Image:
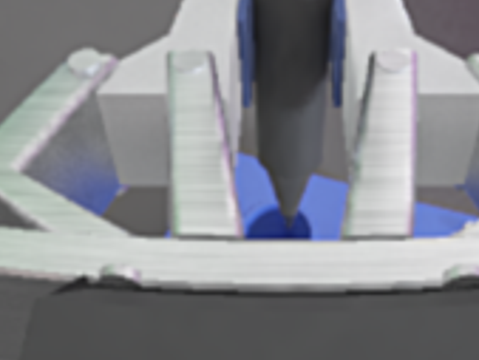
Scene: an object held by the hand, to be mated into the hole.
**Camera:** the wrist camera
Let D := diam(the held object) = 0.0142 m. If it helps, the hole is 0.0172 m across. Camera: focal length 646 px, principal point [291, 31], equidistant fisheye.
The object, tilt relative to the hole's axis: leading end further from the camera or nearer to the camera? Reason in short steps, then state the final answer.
Leading end at [288, 225]
50 mm back along its center line: [291, 48]
If it were straight, that would be at [292, 88]
The difference has a component of 43.8 px further from the camera
At about 4.18 px/mm, that's 43.8 / 4.18 = 10.5 mm
Its rear end leans asin(10.5 / 50) = 12° that way, so its leading end points nearer to the camera
Answer: Nearer
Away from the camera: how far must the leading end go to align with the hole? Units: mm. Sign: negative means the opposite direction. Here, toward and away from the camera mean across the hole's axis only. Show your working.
Leading end at [288, 225], hole at [278, 232]
Gap along the axis ≈ 13.1 mm
Pushed straight in, it lands at [287, 249]
Its miss has a component of 17.3 px nearer to the camera
Scale that way ≈ 3.49 px/mm
Offset = 17.3 / 3.49 = 5.0 mm
Answer: 5.0
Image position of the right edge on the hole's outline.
[311, 232]
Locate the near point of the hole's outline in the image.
[277, 262]
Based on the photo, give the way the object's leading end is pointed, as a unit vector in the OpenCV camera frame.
[-0.01, 0.84, 0.54]
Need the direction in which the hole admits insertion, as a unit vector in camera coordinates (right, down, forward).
[-0.02, 0.71, 0.70]
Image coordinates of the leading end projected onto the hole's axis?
[278, 207]
